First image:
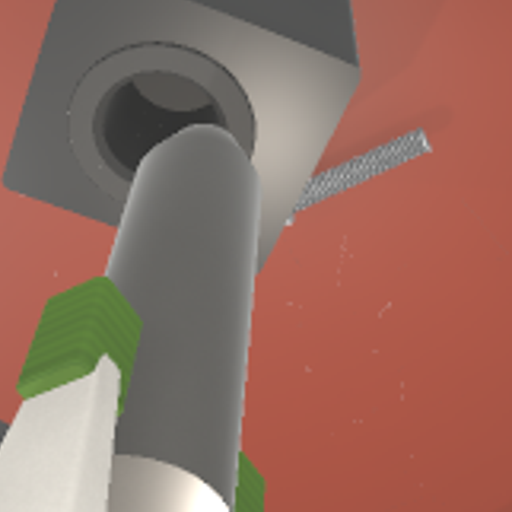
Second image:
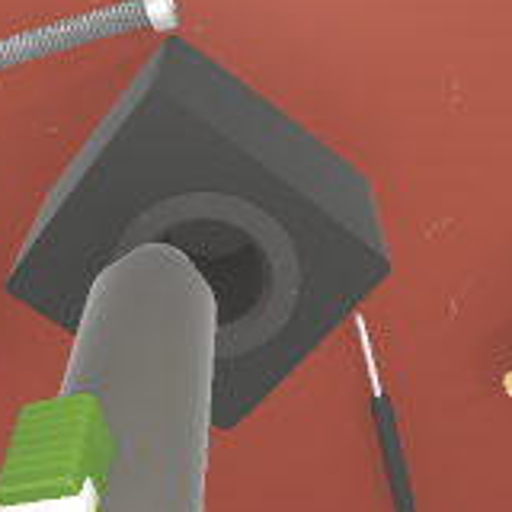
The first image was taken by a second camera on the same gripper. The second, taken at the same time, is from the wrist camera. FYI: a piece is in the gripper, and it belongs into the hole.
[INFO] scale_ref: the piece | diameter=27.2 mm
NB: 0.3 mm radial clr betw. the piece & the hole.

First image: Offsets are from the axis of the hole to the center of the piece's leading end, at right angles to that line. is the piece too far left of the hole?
no
